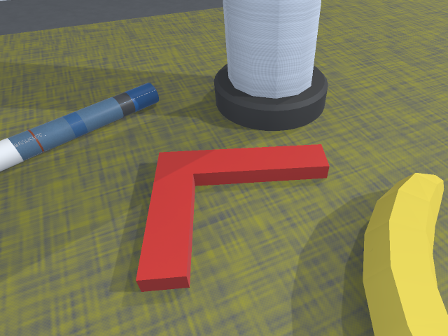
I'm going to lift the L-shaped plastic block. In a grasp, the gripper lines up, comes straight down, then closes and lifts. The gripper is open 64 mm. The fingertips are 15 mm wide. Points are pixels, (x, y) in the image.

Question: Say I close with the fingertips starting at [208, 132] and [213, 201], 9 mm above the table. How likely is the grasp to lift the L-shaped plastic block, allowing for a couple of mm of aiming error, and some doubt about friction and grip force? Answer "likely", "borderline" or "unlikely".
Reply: borderline
